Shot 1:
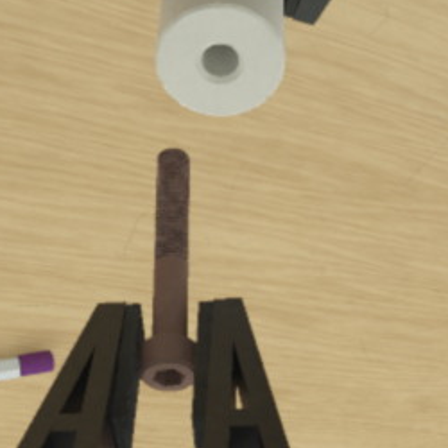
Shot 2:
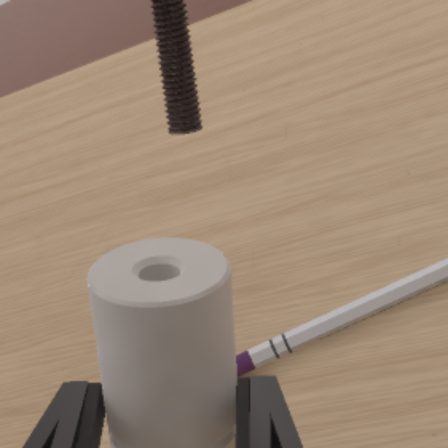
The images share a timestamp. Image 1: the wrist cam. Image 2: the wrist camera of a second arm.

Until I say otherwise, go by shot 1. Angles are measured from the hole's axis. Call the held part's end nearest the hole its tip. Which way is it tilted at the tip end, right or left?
left
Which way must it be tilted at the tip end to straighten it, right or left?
right
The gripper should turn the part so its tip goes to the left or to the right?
So the tip goes to the right.
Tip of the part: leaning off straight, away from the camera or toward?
Toward
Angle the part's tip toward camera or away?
away
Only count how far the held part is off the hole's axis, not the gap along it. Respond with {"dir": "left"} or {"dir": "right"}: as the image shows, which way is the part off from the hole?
{"dir": "left"}
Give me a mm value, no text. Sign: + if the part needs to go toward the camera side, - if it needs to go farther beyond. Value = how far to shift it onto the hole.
4.9
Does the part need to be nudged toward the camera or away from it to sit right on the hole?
Toward it
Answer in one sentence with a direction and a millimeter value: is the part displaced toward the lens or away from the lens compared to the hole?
It is displaced 4.9 mm away from the lens.
